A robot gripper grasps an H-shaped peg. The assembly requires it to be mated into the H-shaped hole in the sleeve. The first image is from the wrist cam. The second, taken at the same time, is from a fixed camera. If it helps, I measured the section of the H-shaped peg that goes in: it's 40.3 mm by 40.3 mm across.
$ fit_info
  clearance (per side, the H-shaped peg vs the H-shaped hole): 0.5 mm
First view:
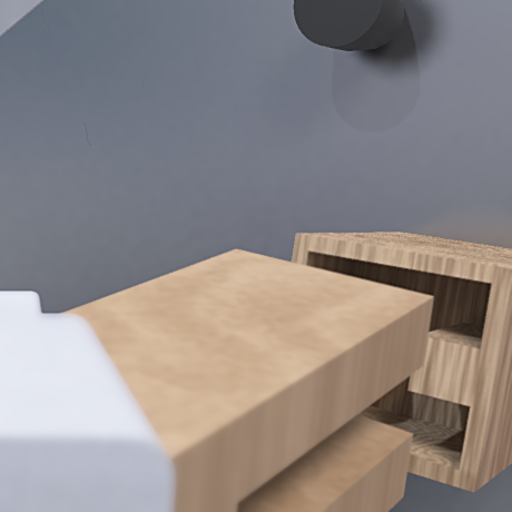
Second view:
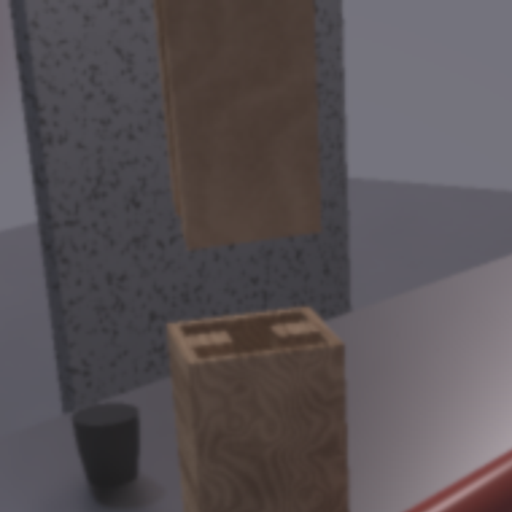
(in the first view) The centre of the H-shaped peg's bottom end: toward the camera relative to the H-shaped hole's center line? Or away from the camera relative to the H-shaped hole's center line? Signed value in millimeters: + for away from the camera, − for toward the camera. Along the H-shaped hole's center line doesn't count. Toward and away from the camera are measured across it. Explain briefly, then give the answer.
The first view: tip at [316, 368], H-shaped hole at [379, 355]
The second view: tip at [244, 216], H-shaped hole at [251, 333]
Let g be the gap along the axis, d the offset away from the first view's camera, and s the offset downward in the first view
s ≈ -1.1 mm
In the first view it looks 12.1 mm out along the axis: 0.36 g + 0.93 d + 0.01 s = 12.1
In the second view it looks 35.6 mm out along the axis: 0.96 g - 0.17 d - 0.21 s = 35.6
Solving: g = 36.6 mm, d = -1.2 mm
So: -1.2
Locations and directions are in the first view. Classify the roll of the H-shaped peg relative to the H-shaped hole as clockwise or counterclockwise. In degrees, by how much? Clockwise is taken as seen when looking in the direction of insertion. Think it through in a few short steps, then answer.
Across its tip, its midline runs from [228, 340] to [418, 400]
Matched to the H-shaped hole, that would run from [227, 344] to [418, 395]
So it's rolled about 2° clockwise
So: 2 degrees clockwise
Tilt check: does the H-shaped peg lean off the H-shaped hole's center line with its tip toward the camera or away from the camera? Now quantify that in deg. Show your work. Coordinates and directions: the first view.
Tip at [316, 368]
30 mm back along its center line: [236, 416]
If it were straight, that would be at [245, 387]
The difference has a component of 18.6 px away from the camera
At about 5.09 px/mm, that's 18.6 / 5.09 = 3.7 mm
Its tail end leans asin(3.7 / 30) = 7° that way, so its tip points toward the camera
So: 7 degrees toward
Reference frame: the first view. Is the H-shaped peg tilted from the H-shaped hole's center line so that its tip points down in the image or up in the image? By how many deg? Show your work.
Tip at [316, 368]
30 mm back along its center line: [236, 416]
If it were straight, that would be at [245, 387]
The difference has a component of 25.6 px down in the image
At about 5.89 px/mm, that's 25.6 / 5.89 = 4.3 mm
Its tail end leans asin(4.3 / 30) = 8° that way, so its tip points up in the image
So: 8 degrees up
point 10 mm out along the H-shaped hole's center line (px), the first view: [363, 359]
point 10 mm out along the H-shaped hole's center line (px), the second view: [249, 302]
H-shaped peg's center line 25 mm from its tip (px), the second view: [239, 134]
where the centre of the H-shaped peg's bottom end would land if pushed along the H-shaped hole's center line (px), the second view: [251, 332]
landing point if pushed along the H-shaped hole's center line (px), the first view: [382, 349]
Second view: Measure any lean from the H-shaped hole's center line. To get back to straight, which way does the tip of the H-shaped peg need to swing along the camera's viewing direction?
Toward the camera
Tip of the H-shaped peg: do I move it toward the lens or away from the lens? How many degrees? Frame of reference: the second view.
Toward the lens, 11°
